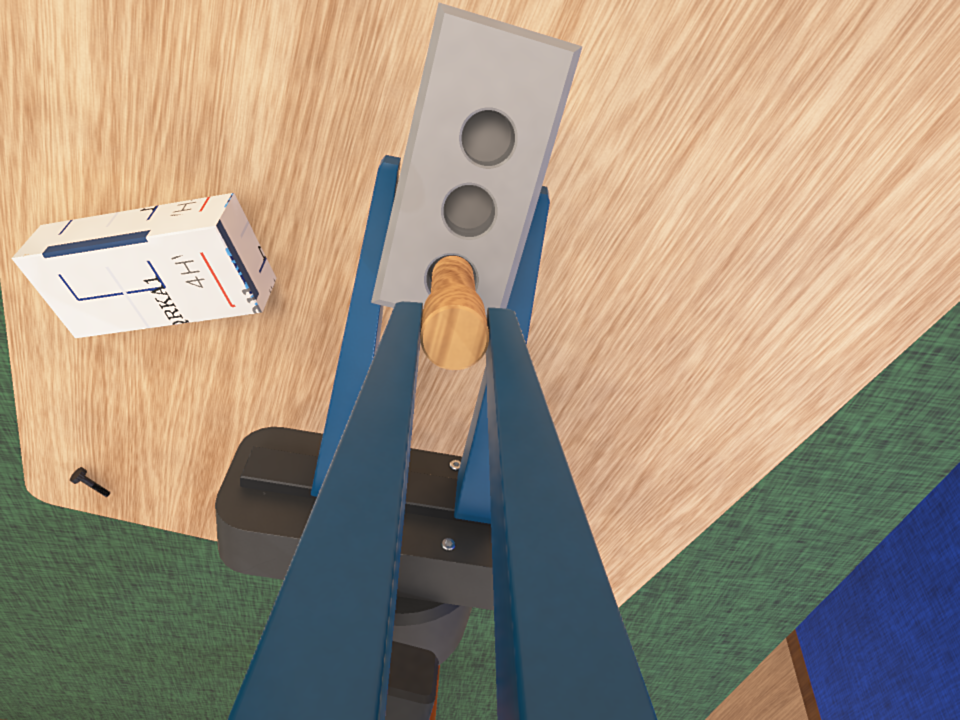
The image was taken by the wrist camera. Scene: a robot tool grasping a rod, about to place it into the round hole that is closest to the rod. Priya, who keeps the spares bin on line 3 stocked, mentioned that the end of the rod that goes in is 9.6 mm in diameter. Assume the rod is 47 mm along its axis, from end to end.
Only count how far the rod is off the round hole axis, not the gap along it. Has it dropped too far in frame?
No
